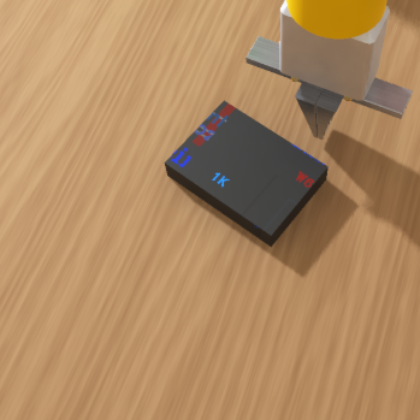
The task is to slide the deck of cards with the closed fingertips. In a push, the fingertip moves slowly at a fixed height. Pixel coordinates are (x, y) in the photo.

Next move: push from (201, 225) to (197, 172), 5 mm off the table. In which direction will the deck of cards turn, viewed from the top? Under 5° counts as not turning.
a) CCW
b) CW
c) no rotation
b
